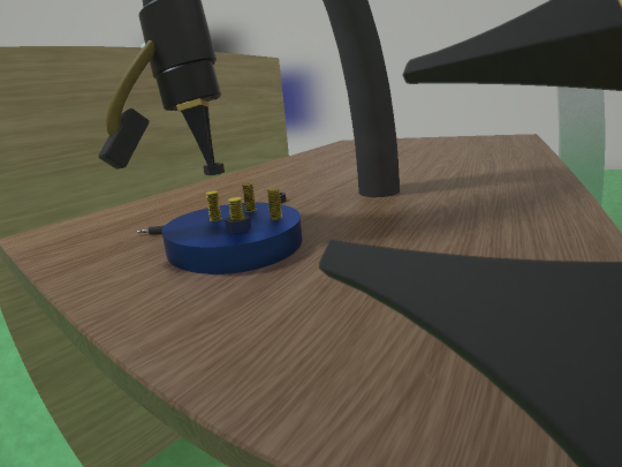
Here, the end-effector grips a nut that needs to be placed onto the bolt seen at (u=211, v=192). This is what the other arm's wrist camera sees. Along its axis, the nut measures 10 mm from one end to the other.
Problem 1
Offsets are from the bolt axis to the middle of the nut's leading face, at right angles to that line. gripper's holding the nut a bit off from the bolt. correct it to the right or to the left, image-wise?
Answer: to the left
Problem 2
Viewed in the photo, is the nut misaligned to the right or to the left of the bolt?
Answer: Right
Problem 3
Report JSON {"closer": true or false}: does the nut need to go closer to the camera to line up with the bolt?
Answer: {"closer": true}
